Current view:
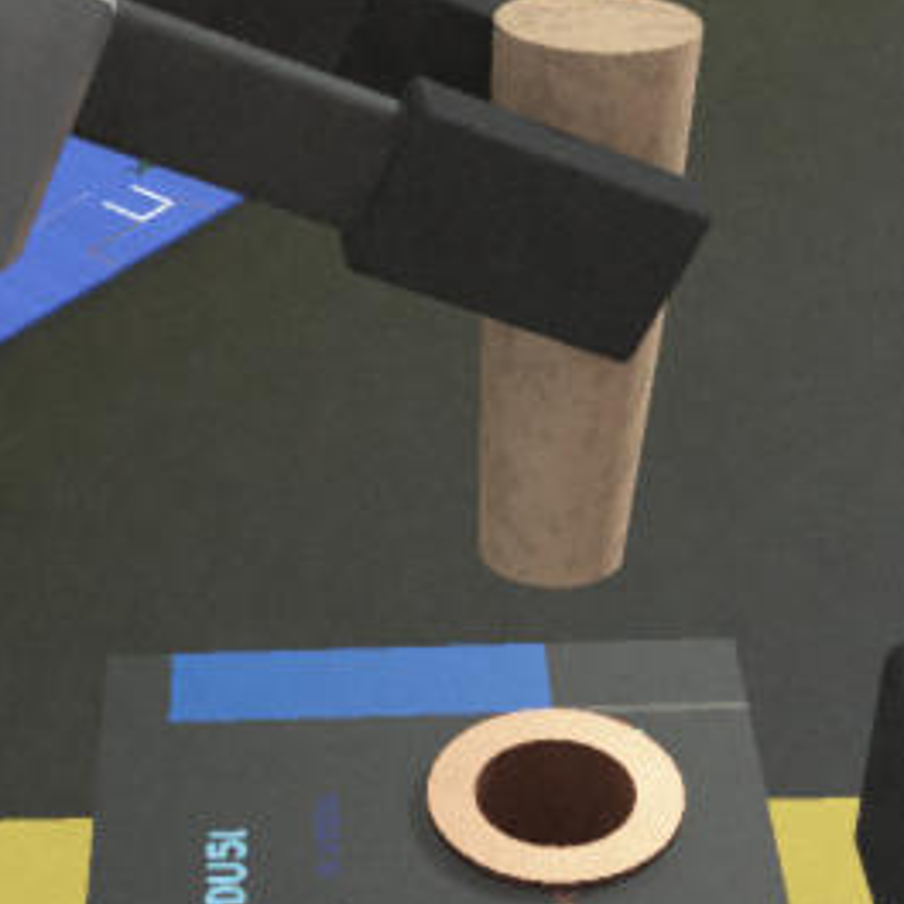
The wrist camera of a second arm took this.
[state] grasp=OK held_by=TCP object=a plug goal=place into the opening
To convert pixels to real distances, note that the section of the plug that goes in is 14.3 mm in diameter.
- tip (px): x=550, y=552
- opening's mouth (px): x=555, y=792
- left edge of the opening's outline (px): x=474, y=788
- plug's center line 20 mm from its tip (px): x=570, y=327
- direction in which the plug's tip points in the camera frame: [-0.01, 0.81, 0.59]
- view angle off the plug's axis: 61.9 degrees
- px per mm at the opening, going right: 11.0
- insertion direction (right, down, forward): [0.04, 0.72, 0.70]
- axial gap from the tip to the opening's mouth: 0.028 m
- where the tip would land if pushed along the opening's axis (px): x=538, y=794
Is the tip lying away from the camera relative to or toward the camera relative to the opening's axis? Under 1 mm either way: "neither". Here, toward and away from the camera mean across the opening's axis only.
neither
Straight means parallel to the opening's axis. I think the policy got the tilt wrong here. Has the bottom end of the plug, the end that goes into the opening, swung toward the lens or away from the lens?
toward
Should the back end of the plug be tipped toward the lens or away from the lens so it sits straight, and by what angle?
Toward the lens, 8.8°
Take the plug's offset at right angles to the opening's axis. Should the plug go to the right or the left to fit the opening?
It should go to the right.
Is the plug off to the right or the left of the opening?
It's off to the left.
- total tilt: 9.0 degrees
